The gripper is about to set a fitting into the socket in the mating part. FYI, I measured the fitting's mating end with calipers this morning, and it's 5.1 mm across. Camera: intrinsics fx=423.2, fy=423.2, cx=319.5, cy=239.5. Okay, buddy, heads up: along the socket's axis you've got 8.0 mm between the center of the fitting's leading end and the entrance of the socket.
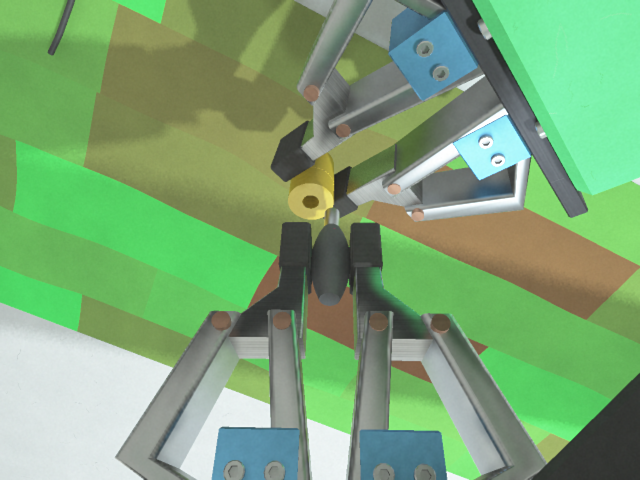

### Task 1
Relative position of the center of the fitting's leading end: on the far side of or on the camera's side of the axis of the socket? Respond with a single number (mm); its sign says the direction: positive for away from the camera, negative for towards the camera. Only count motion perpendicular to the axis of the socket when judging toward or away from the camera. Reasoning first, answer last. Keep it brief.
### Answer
Leading end at (332, 212), socket at (310, 202)
Gap along the axis ≈ 8.0 mm
Pushed straight in, it lands at (332, 198)
Its miss has a component of 5.1 px towards the camera
Scale that way ≈ 2.27 px/mm
Offset = 5.1 / 2.27 = 2.2 mm
Answer: -2.2
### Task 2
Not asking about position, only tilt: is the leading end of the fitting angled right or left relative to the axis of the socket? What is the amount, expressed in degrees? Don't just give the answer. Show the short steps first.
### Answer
Leading end at (332, 212)
30 mm back along its center line: (330, 281)
If it were straight, that would be at (330, 279)
The difference has a component of 0.8 px left
At about 3.53 px/mm, that's 0.8 / 3.53 = 0.2 mm
Its back end leans asin(0.2 / 30) = 0° that way
Answer: 0°
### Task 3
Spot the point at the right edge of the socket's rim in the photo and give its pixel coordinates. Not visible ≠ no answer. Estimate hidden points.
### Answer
(318, 202)
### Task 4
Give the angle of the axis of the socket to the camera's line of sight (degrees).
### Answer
38°
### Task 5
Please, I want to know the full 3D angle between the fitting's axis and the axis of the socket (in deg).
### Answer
1°
